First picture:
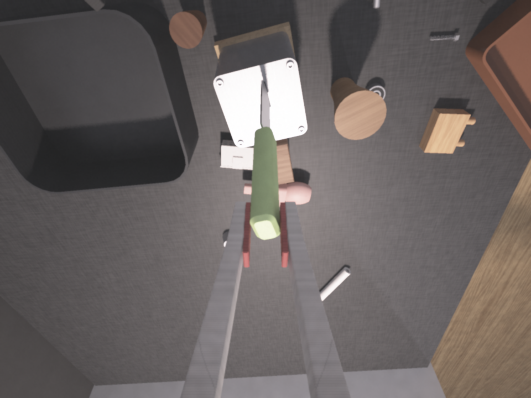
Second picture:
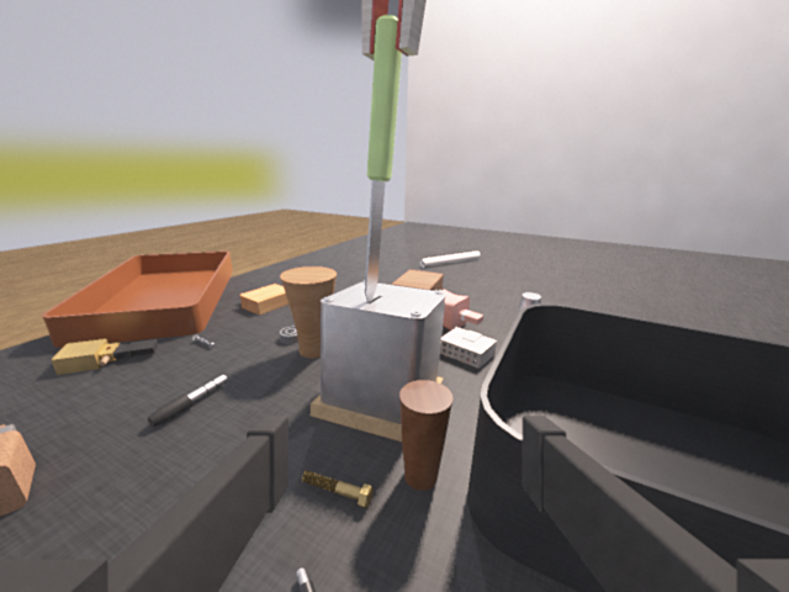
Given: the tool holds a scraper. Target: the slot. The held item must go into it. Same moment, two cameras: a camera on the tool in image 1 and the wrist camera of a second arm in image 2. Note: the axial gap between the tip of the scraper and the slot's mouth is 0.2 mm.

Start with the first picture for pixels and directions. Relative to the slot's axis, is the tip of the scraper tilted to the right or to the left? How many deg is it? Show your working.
Tip at [265, 87]
50 mm back along its center line: [265, 118]
If it were straight, that would be at [268, 118]
The difference has a component of 2.7 px to the left
At about 1.44 px/mm, that's 2.7 / 1.44 = 1.9 mm
Its tail end leans asin(1.9 / 50) = 2° that way, so its tip points to the right
Answer: 2 deg right

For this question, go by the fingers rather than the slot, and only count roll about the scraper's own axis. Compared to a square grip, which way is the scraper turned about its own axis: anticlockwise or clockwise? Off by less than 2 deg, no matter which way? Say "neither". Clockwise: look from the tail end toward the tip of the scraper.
Anticlockwise

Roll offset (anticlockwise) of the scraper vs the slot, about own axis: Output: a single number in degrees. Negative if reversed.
+4

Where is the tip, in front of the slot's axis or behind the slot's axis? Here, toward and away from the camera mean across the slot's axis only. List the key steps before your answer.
The first picture: tip at [265, 87], slot at [266, 94]
The second picture: tip at [370, 301], slot at [374, 299]
Let g be the gap along the axis, d the offset away from the first picture's camera, and s the offset to the right in the first picture
s ≈ -0.2 mm
In the first picture it looks -5.4 mm out along the axis: 0.42 g + 0.91 d = -5.4
In the second picture it looks -1.2 mm out along the axis: 0.96 g + 0.23 d + 0.14 s = -1.2
Solving: g = 0.2 mm, d = -6.0 mm
Answer: In front
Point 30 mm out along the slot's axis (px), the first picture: [267, 112]
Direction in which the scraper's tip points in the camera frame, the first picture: [0.00, -0.69, 0.72]
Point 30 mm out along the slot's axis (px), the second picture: [376, 253]
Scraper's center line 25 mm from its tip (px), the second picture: [372, 262]
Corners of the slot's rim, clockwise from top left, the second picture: [365, 303], [379, 295], [383, 296], [370, 304]
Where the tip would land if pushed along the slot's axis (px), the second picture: [370, 301]
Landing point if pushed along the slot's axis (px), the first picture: [265, 87]

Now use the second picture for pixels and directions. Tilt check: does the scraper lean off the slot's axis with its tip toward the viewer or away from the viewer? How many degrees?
1 deg away

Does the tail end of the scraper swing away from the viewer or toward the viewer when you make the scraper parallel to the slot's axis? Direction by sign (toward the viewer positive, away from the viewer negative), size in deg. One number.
-1
